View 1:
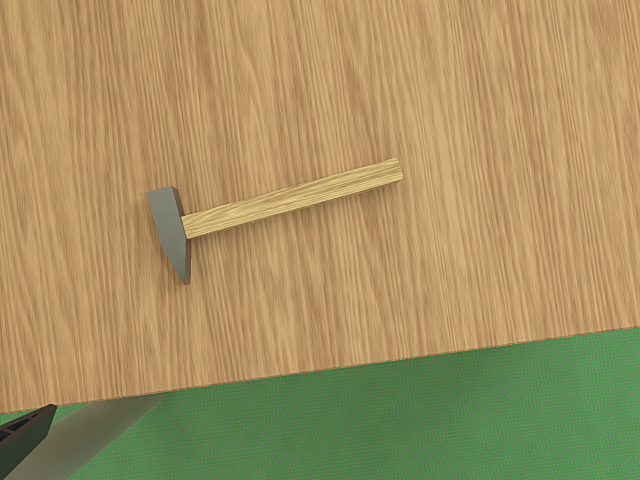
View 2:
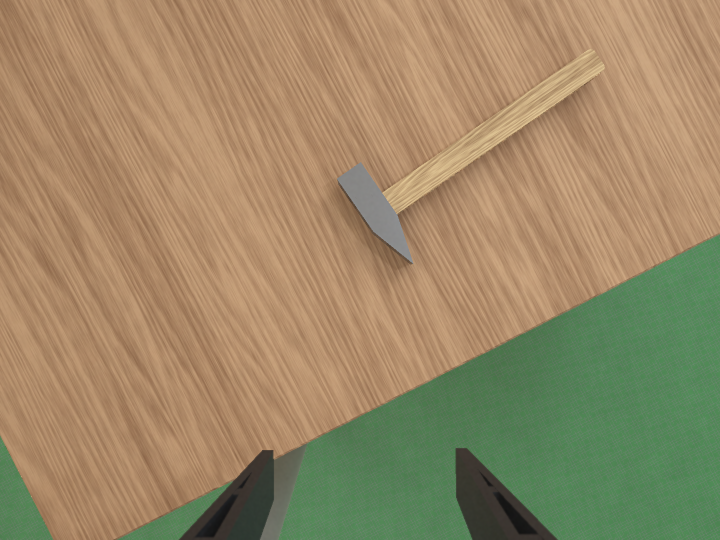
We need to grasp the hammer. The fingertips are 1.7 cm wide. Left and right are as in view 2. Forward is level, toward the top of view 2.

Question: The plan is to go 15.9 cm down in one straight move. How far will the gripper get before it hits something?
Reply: All the way
